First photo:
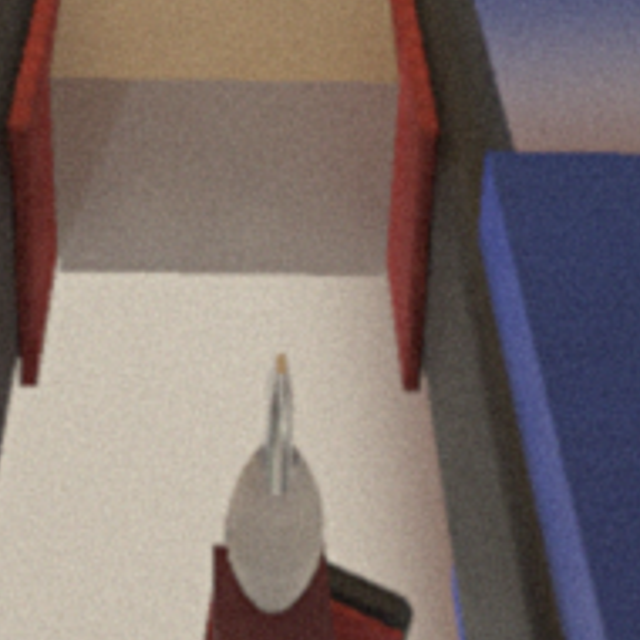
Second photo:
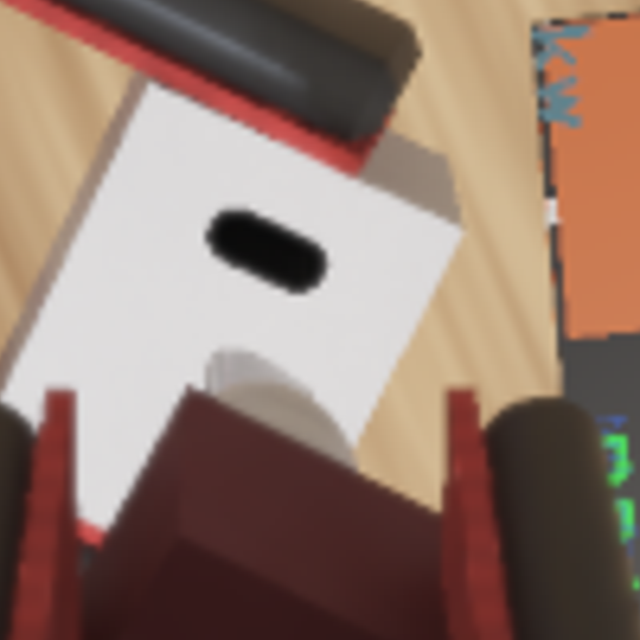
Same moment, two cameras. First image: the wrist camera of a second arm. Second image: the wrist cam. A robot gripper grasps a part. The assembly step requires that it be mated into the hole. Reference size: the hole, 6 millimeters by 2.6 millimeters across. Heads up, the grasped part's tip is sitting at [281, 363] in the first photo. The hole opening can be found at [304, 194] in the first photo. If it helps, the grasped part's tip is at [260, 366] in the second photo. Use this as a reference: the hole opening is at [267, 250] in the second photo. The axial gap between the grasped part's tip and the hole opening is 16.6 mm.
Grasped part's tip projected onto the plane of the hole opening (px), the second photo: [260, 273]
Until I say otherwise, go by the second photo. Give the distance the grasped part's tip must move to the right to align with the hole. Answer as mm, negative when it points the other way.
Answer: 0
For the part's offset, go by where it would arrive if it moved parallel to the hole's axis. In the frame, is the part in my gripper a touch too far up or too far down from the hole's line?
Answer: down
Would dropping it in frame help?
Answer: No
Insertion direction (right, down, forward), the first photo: [0.01, -0.83, -0.56]
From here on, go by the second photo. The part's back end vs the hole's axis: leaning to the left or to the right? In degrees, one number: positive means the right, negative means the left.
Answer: 0
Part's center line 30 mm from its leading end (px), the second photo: [261, 587]
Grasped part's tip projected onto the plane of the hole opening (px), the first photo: [287, 192]
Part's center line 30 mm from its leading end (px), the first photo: [271, 623]
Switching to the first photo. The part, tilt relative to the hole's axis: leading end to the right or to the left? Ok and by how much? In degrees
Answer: 0°
